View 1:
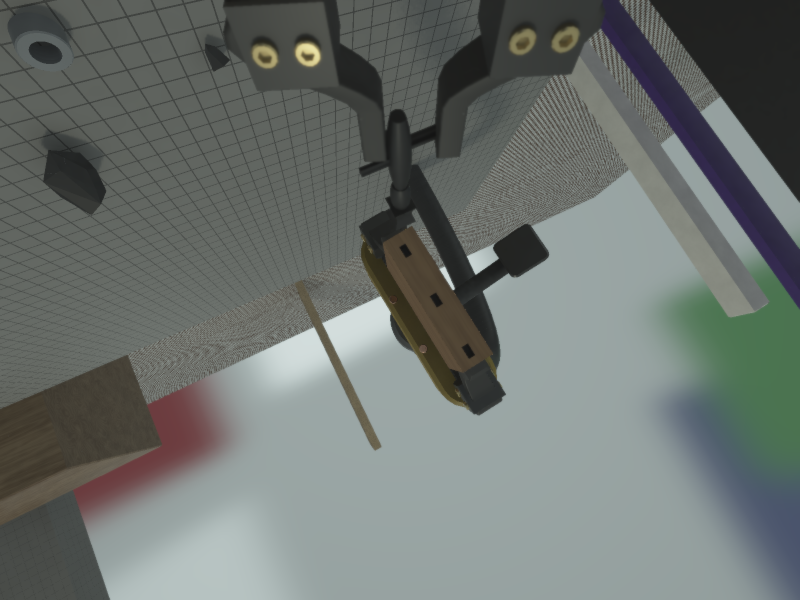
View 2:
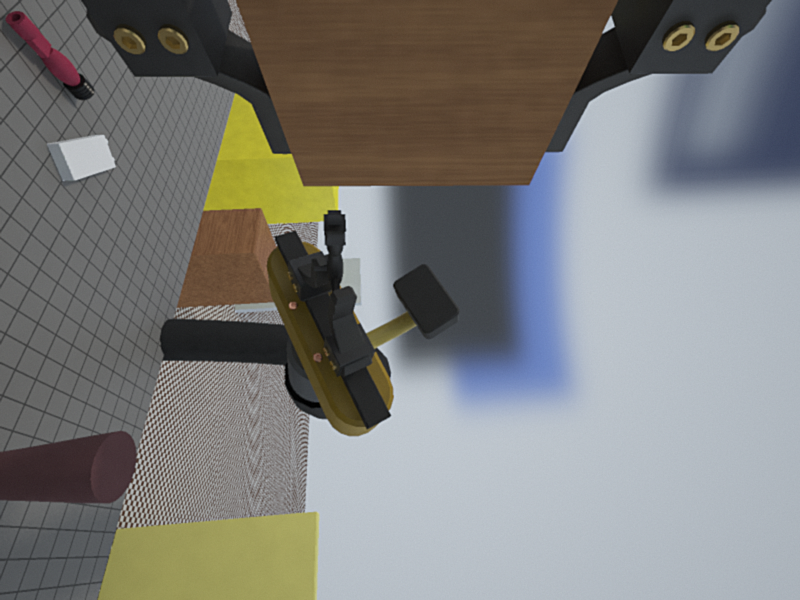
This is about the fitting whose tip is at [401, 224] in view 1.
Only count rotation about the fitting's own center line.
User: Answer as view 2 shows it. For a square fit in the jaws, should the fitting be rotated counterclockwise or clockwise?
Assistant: Counterclockwise
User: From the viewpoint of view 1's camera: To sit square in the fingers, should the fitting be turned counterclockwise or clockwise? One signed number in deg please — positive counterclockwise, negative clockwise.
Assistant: -23
